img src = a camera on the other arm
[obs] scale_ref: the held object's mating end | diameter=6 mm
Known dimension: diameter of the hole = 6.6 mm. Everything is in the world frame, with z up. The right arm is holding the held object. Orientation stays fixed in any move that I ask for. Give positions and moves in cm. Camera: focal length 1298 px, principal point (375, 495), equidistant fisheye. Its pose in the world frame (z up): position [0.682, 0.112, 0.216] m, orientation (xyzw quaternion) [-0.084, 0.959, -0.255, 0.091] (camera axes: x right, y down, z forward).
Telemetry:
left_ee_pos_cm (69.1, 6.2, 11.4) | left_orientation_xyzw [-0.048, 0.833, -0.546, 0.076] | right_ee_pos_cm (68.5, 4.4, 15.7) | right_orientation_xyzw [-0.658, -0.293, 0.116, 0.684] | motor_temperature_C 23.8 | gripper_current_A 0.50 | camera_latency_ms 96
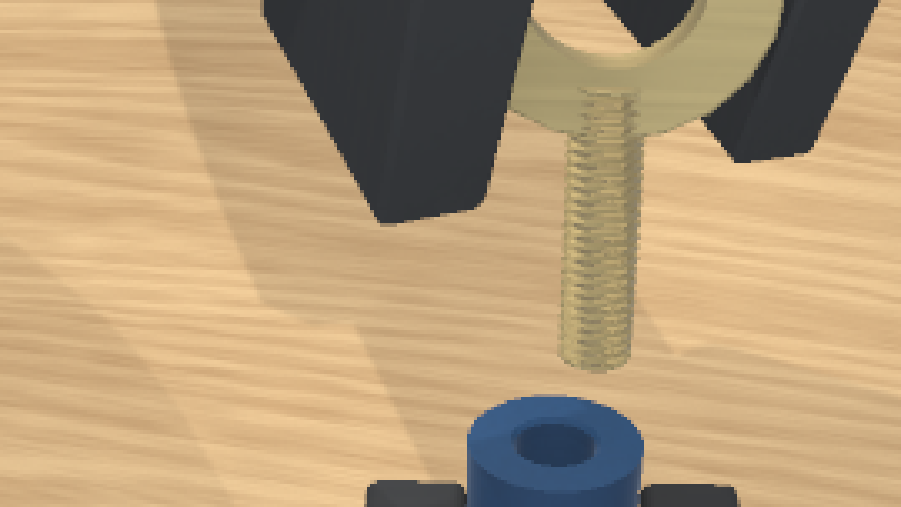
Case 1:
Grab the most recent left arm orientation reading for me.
[-0.048, 0.833, -0.546, 0.076]
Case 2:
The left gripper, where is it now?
(69.1, 6.2, 11.4)
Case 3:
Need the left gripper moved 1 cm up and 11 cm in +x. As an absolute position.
(80.1, 6.2, 12.4)
